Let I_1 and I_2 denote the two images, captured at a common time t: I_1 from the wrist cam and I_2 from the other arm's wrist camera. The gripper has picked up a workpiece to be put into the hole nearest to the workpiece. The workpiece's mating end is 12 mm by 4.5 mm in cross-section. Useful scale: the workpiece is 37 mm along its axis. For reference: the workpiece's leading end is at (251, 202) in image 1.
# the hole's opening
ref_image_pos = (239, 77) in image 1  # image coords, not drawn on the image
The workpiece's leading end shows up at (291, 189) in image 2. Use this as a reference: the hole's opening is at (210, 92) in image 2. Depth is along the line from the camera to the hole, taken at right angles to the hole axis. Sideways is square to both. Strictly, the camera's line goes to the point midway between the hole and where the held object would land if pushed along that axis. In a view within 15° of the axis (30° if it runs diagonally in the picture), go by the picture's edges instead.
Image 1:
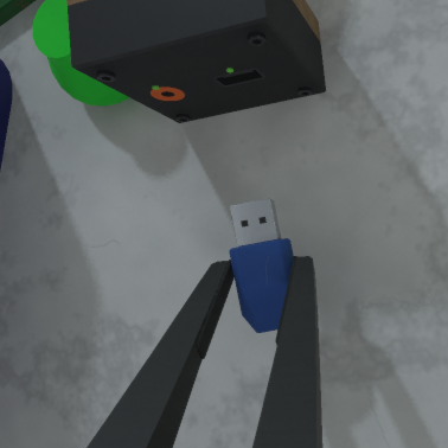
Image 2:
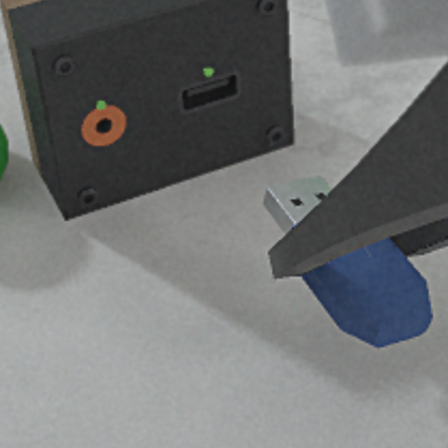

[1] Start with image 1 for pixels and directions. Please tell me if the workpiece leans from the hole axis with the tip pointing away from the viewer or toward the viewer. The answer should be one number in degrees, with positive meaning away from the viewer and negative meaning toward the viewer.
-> -5
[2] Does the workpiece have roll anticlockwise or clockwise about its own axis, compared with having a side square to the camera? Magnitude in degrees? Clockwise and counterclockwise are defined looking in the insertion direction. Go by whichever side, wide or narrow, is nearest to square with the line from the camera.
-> anticlockwise, 14 deg
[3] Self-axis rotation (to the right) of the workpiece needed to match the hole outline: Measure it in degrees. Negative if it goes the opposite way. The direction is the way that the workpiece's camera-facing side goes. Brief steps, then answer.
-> Across its tip, its midline runs from (231, 206) to (272, 199)
Matched to the hole, that would run from (233, 206) to (270, 198)
So it's rolled about 11° to the right
Answer: -11
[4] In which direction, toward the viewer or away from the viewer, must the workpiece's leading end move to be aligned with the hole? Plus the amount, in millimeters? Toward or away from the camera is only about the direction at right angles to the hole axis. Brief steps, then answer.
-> Image 1: tip at (251, 202), hole at (239, 77)
Image 2: tip at (291, 189), hole at (210, 92)
Let g be the gap along the axis, d the offset away from image 1's camera, and s the offset to the right in image 1
s ≈ 0.0 mm
In image 1 it looks 33.8 mm out along the axis: 0.9 g + 0.44 d = 33.8
In image 2 it looks 0.0 mm across the axis (right is positive): -0.82 d + 0.58 s = 0.0
Solving: g = 37.6 mm, d = 0.0 mm
Answer: 0.0 mm
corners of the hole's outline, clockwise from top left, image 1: (215, 78), (255, 69), (263, 76), (224, 85)
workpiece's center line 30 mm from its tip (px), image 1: (271, 303)
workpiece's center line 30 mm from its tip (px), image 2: (379, 299)
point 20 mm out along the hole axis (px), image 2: (250, 140)
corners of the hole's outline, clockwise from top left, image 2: (181, 91), (236, 74), (237, 94), (183, 111)
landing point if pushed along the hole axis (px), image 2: (210, 92)
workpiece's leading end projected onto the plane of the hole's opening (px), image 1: (239, 77)
